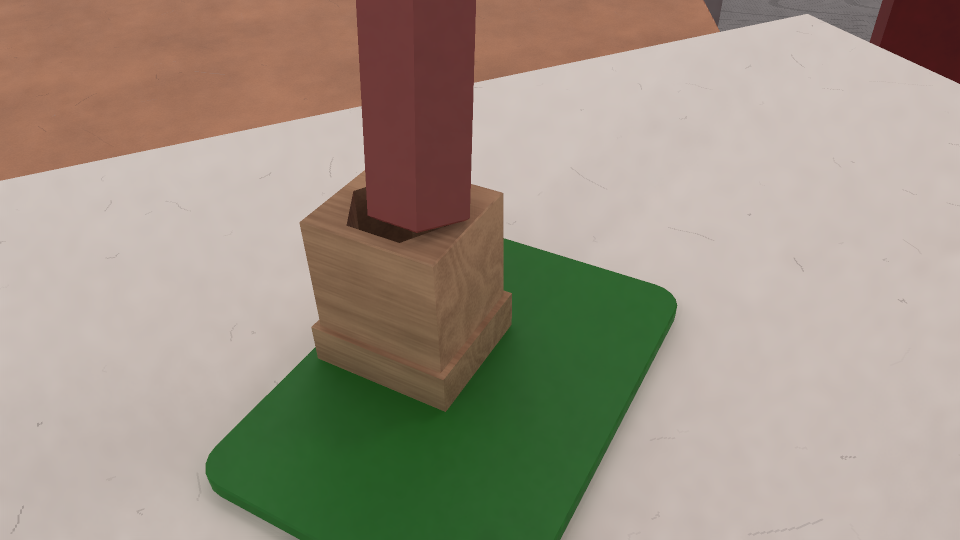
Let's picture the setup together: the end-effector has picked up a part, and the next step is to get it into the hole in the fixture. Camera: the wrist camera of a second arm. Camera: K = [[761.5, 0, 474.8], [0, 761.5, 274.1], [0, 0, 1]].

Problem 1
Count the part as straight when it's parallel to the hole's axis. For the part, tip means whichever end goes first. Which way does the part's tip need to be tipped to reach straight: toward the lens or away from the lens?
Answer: Away from the lens, by 5.3°.
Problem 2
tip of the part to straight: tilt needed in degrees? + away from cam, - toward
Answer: +5.3°
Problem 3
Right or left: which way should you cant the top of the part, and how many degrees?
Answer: Left, 3.7 degrees
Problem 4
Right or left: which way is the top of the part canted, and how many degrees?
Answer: Right, 3.7 degrees
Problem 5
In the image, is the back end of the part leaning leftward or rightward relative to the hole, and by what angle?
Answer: Rightward, 3.7°
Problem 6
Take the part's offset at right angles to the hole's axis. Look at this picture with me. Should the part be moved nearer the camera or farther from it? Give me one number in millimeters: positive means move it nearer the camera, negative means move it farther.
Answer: -3.4 mm
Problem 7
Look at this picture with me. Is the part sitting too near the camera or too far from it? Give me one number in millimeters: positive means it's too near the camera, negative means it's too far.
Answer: +3.4 mm
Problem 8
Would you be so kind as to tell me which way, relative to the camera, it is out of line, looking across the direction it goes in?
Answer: Toward the camera
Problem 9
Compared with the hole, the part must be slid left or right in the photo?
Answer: Left
